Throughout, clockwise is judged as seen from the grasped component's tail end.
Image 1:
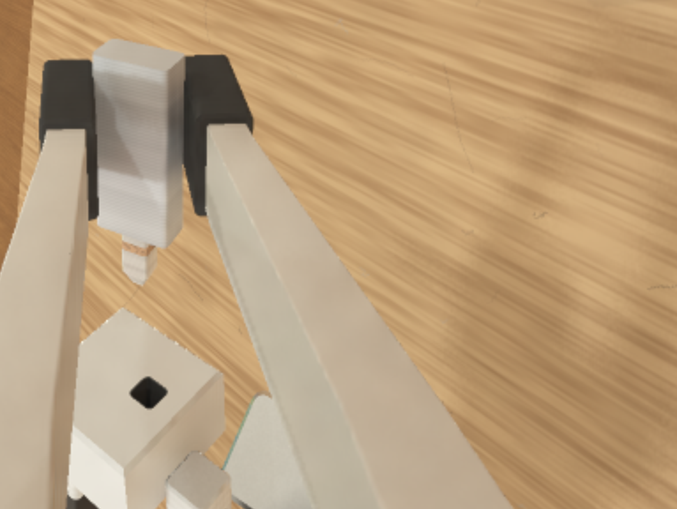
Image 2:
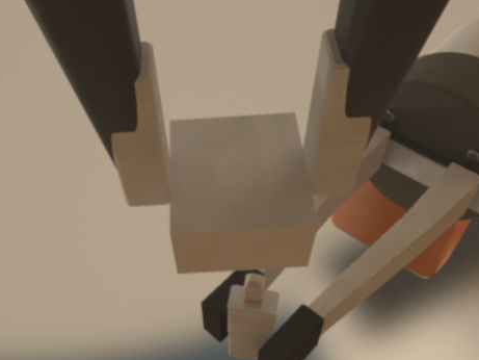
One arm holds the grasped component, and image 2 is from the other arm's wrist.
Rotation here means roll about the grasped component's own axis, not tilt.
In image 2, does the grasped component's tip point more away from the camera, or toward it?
Toward
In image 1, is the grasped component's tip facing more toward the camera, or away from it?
Away
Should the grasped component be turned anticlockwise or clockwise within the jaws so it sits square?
Anticlockwise
